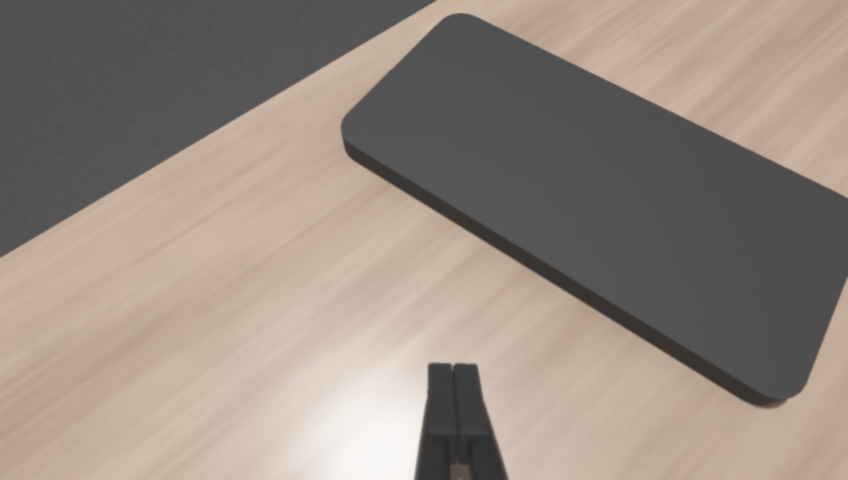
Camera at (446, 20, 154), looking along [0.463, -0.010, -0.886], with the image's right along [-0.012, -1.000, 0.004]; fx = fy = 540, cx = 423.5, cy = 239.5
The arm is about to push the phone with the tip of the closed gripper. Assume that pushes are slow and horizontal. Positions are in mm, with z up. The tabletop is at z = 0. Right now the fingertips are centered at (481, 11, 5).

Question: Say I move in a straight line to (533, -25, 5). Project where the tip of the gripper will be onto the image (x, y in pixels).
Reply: (559, 213)

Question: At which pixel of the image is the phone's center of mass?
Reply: (586, 177)

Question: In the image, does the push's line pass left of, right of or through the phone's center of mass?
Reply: Through it

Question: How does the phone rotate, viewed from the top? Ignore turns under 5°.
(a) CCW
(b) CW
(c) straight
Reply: c
